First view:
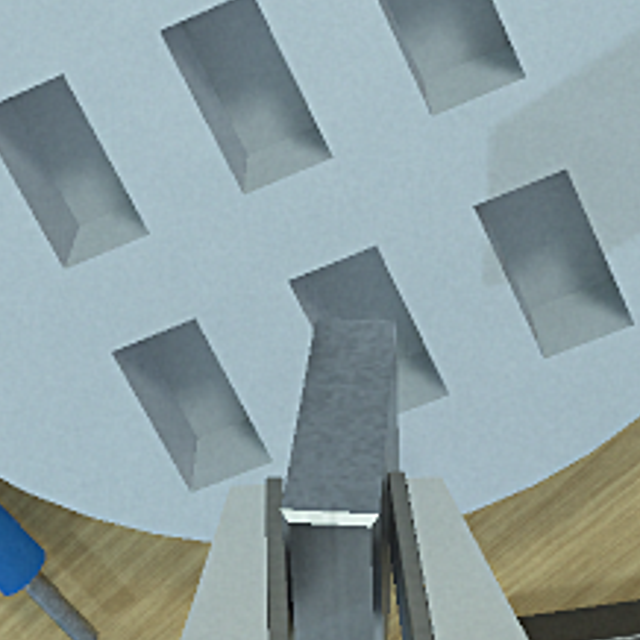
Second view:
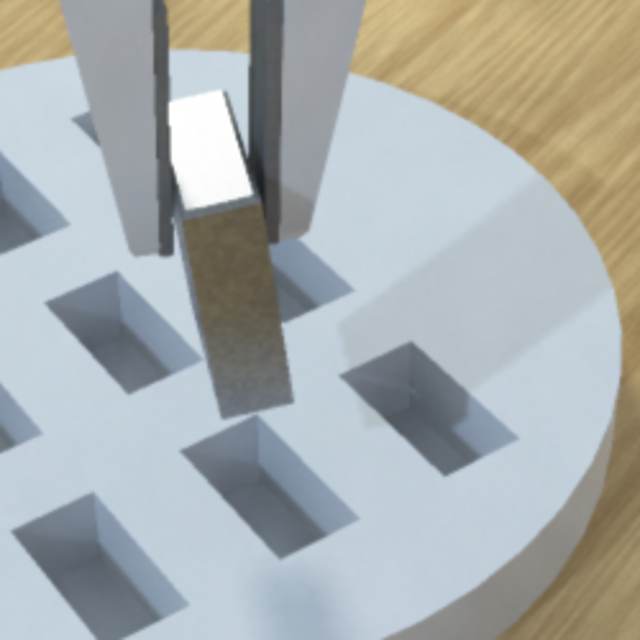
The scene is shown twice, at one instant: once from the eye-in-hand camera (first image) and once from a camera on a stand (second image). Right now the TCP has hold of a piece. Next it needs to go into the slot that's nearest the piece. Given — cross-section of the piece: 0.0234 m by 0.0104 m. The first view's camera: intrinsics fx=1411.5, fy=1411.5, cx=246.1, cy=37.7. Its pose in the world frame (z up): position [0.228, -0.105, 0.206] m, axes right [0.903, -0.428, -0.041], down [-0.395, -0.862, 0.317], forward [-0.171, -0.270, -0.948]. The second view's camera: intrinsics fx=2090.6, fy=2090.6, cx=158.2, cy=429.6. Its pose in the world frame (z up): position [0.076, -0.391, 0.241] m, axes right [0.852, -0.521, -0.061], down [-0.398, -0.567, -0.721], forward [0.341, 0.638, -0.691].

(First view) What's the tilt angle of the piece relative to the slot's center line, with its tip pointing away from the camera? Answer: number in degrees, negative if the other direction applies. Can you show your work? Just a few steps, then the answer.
Tip at (358, 392)
30 mm back along its center line: (339, 550)
If it were straight, that would be at (368, 541)
The difference has a component of 8.9 px away from the camera
At about 7.44 px/mm, that's 8.9 / 7.44 = 1.2 mm
Its tail end leans asin(1.2 / 30) = 2° that way, so its tip points toward the camera
=> -2
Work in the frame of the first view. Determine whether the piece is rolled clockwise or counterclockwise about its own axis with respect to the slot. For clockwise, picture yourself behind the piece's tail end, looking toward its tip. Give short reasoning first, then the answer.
Across its tip, its midline runs from (326, 391) to (391, 393)
Matched to the slot, that would run from (329, 401) to (388, 383)
So it's rolled about 22° clockwise
=> Clockwise
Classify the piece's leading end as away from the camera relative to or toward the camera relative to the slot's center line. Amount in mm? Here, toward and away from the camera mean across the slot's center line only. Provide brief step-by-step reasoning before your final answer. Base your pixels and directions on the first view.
The first view: tip at (358, 392), slot at (369, 338)
The second view: tip at (242, 357), slot at (268, 484)
Let g be the gap along the axis, d the offset away from the first view's camera, and s the offset to the right in the first view
s ≈ -2.1 mm
In the first view it looks 6.9 mm out along the axis: 0.51 g + 0.86 d + 0.01 s = 6.9
In the second view it looks 18.0 mm out along the axis: 0.7 g - 0.7 d + 0.15 s = 18.0
Solving: g = 21.5 mm, d = -4.7 mm
=> Toward, 4.7 mm
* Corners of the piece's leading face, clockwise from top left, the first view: (323, 320), (389, 322), (393, 461), (329, 459)
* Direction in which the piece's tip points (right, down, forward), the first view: [0.14, -0.36, 0.92]
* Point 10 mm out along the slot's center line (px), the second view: (266, 435)
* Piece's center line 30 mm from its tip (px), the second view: (213, 199)
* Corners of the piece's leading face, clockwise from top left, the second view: (199, 313), (257, 300), (287, 404), (227, 418)
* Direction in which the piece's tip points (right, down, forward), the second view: [0.16, 0.67, 0.73]
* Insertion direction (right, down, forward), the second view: [0.06, 0.72, 0.69]
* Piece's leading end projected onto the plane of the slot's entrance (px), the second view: (247, 465)
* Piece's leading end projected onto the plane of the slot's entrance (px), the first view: (353, 311)
